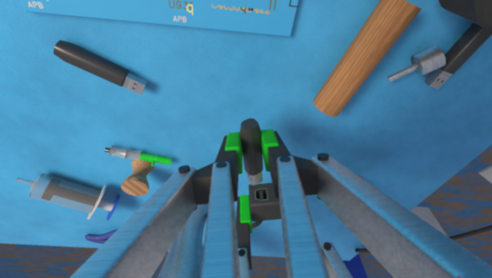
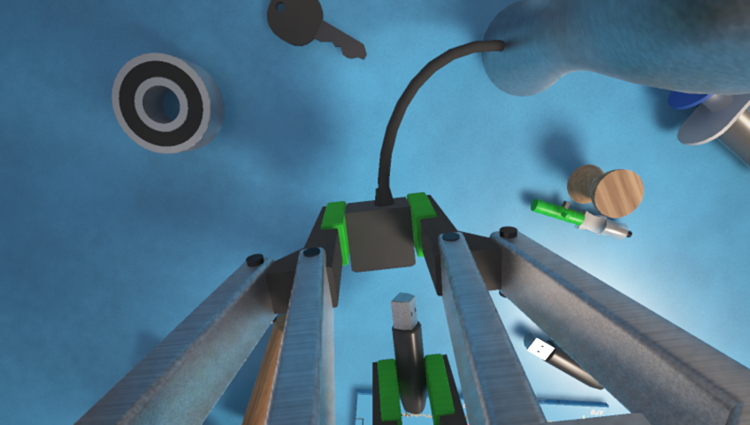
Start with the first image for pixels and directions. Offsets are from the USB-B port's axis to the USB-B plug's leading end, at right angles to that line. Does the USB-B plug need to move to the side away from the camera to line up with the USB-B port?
No
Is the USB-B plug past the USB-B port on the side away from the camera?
Yes
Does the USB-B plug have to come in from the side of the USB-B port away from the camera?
Yes
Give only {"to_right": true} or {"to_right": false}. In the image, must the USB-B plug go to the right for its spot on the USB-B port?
{"to_right": true}
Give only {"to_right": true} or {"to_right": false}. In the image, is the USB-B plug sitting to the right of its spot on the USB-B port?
{"to_right": false}
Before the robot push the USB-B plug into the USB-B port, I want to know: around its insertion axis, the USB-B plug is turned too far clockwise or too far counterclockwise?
Too far counterclockwise
